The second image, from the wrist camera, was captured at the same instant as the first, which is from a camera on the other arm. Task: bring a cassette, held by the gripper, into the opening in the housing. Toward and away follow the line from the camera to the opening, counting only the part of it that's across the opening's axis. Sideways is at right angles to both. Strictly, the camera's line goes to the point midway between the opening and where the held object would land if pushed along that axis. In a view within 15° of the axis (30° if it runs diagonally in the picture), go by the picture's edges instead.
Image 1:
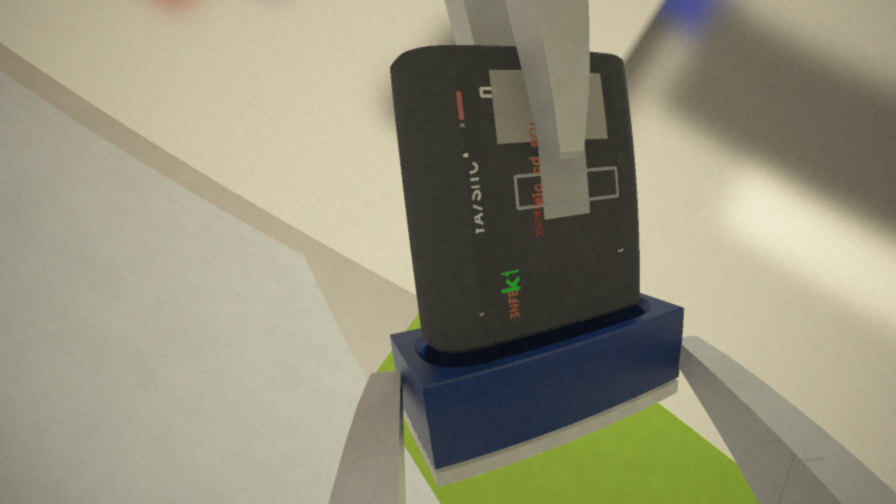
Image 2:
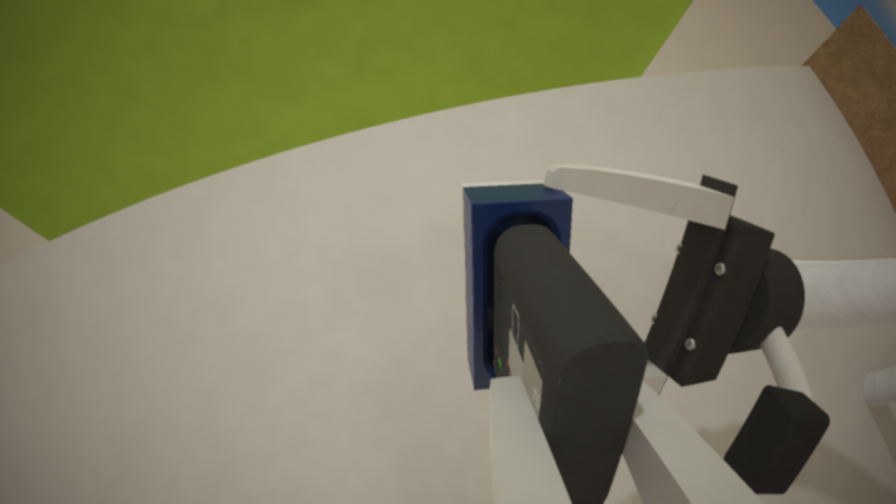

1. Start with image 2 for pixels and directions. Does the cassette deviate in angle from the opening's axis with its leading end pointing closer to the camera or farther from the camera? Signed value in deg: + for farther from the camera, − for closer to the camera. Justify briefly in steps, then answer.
If it were straight, the cassette would be seen about 33° from end-on
It's seen about 32° from end-on
Its back end leans 33 - 32 = 1° closer to the camera, so its leading end points farther from the camera
=> 1
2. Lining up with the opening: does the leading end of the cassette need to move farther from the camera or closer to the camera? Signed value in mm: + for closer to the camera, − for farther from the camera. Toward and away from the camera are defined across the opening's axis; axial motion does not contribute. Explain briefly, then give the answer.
Image 2: leading end at (523, 308), opening at (520, 304)
Image 1: leading end at (539, 318), opening at (541, 323)
Let g be the gap along the axis, d the offset away from image 2's camera, and s the offset to the right in image 2
s ≈ 0.1 mm
In image 2 it looks 1.4 mm out along the axis: 0.53 g + 0.85 d = 1.4
In image 1 it looks 1.1 mm out along the axis: 0.93 g - 0.3 d - 0.22 s = 1.1
Solving: g = 1.4 mm, d = 0.7 mm
=> 0.7
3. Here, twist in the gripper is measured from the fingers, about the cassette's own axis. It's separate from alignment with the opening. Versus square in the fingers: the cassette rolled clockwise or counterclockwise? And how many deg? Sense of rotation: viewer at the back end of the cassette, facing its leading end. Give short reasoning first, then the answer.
Across its leading end, its midline runs from (497, 310) to (548, 306)
Square in the fingers, that would run from (497, 310) to (548, 306)
So it's rolled about 0°
=> 0°
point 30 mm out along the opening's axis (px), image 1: (531, 186)
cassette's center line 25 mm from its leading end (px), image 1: (531, 203)
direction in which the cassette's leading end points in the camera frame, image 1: [0.11, 0.98, 0.18]
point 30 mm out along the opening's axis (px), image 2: (549, 365)
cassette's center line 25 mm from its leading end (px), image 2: (546, 358)
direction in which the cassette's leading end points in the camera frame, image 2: [-0.07, -0.37, 0.93]
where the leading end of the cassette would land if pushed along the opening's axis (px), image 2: (522, 306)
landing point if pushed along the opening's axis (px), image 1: (539, 324)
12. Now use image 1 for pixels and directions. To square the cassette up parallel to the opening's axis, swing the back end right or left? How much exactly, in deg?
0°
